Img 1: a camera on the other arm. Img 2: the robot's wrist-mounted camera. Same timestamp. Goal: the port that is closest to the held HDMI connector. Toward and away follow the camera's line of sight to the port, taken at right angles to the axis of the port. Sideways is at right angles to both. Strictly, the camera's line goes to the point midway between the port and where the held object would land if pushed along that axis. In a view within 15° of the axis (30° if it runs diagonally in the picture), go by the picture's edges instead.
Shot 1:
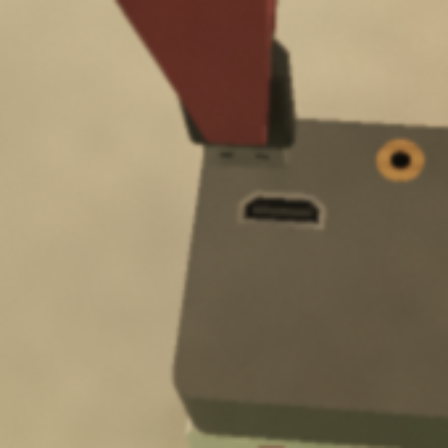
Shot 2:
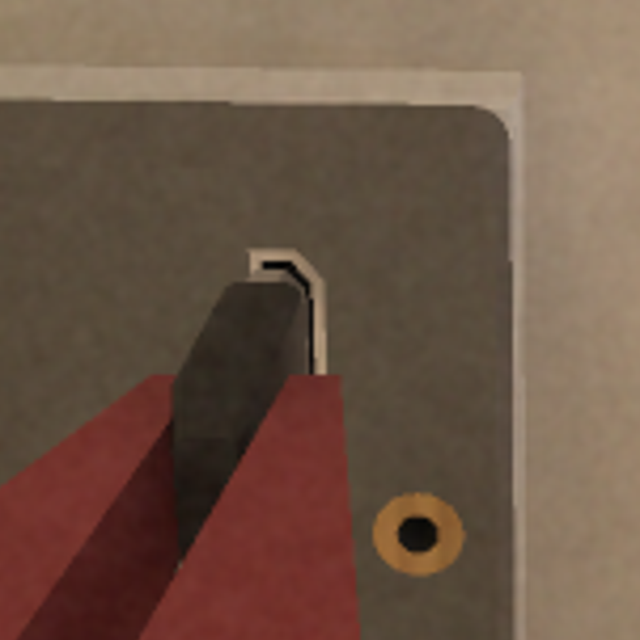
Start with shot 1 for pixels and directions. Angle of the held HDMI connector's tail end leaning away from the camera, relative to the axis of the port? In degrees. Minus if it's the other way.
0
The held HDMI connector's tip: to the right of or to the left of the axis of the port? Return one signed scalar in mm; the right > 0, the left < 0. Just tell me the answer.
-4
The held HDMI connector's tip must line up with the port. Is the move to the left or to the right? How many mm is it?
4 mm right
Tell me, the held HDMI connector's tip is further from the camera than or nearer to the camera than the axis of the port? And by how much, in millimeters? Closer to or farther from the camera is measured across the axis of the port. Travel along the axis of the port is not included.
3 mm further
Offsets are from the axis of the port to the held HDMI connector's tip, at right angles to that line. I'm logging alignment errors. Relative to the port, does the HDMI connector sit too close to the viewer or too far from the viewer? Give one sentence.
It sits too far from the viewer.
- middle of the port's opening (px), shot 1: (281, 209)
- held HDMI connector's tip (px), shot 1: (248, 156)
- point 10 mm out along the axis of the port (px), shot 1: (278, 184)
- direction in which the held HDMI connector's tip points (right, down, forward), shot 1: [0.04, 0.35, 0.94]
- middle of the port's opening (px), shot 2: (288, 331)
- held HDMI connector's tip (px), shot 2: (283, 340)
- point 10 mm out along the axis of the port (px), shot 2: (272, 369)
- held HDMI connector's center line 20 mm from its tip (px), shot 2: (245, 429)
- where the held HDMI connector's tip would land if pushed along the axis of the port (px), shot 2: (309, 281)
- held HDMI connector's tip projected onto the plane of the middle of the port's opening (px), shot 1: (255, 197)
